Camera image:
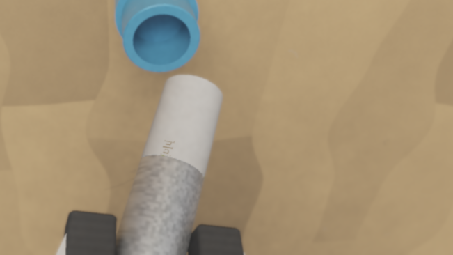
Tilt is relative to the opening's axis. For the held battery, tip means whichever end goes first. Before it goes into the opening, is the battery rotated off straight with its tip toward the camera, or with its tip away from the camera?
It's rotated with its tip toward the camera.

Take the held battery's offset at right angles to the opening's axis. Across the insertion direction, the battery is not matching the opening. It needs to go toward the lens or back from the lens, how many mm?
Toward the lens, 3.1 mm.

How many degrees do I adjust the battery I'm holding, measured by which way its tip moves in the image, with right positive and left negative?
-25°

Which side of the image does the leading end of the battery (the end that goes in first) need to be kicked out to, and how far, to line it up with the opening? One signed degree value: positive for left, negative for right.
25°

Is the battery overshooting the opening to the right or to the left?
right

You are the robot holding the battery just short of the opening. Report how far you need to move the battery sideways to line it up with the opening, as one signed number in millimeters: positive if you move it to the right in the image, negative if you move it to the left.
-5.0 mm
